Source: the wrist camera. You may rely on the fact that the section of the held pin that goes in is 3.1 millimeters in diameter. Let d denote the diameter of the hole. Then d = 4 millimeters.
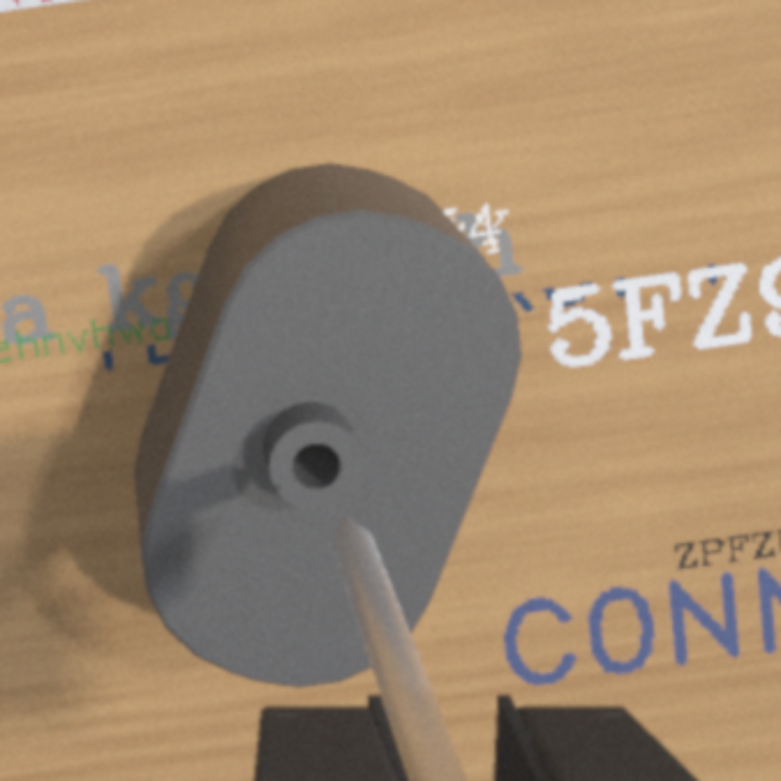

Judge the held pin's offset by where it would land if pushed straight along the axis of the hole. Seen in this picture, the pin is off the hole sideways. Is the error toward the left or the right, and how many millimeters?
Toward the right, 0.6 mm
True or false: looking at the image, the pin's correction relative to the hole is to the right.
False
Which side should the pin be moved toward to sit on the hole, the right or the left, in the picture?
left
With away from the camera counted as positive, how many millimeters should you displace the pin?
-0.7 mm
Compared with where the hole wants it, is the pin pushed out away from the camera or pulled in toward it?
Pushed out
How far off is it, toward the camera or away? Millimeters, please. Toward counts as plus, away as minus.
-0.7 mm
